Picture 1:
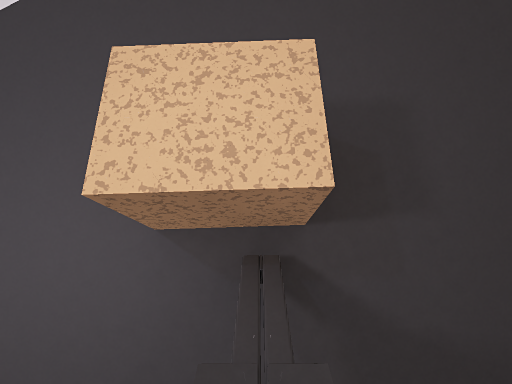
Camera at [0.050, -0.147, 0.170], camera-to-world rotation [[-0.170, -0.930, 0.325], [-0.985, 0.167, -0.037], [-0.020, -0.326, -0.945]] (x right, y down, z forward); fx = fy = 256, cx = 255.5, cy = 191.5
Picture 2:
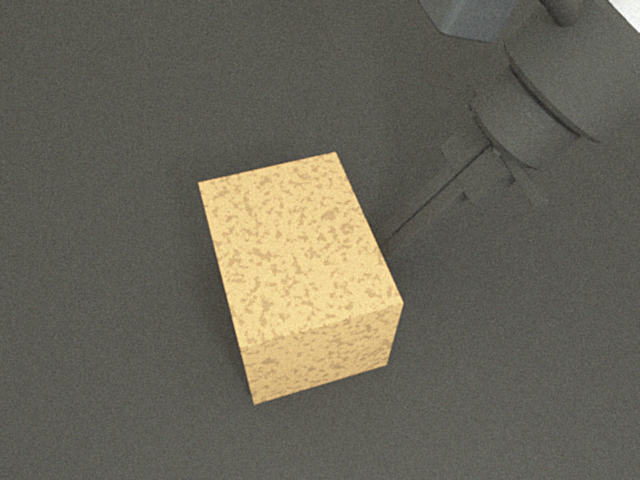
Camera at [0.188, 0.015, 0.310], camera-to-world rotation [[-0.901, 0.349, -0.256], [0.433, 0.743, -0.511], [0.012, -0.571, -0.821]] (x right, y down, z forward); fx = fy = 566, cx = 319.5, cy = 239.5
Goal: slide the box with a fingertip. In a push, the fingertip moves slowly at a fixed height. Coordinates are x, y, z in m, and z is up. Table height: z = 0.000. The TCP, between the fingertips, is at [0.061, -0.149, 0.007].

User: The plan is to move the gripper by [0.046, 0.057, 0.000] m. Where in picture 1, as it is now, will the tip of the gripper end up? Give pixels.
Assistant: [164, 207]

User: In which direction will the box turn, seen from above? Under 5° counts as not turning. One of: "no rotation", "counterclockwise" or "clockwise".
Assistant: clockwise
